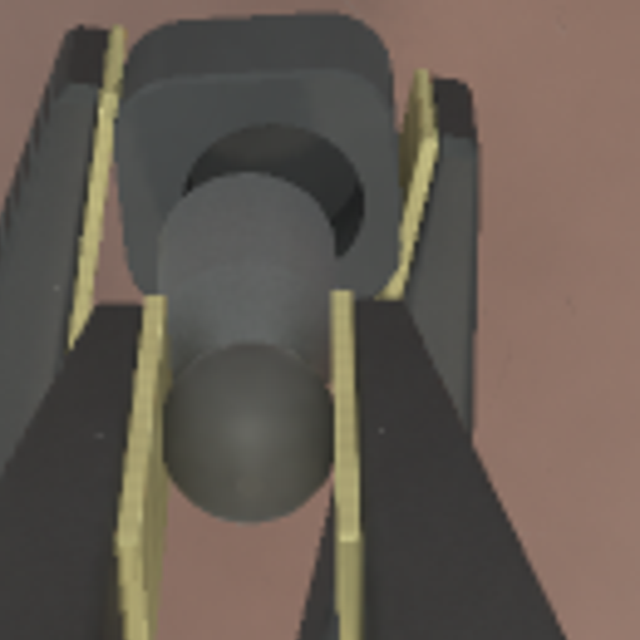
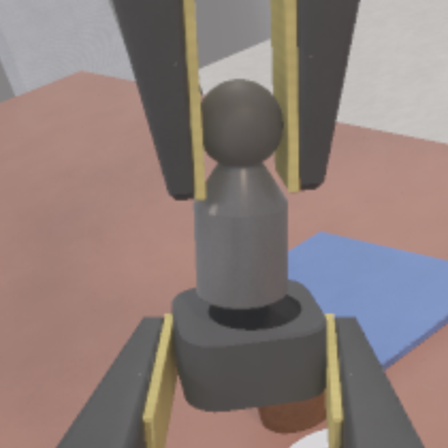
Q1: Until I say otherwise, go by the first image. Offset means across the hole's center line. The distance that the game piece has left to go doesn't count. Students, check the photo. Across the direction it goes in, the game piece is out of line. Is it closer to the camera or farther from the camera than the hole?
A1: Farther
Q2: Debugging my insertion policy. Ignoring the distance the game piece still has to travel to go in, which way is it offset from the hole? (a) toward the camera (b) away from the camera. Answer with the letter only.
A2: b
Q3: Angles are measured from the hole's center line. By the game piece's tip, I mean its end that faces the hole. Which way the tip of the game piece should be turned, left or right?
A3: It should be turned to the right.
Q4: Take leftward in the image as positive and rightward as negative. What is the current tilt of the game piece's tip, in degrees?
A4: 2°
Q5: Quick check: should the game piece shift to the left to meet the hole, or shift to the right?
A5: It should shift to the right.
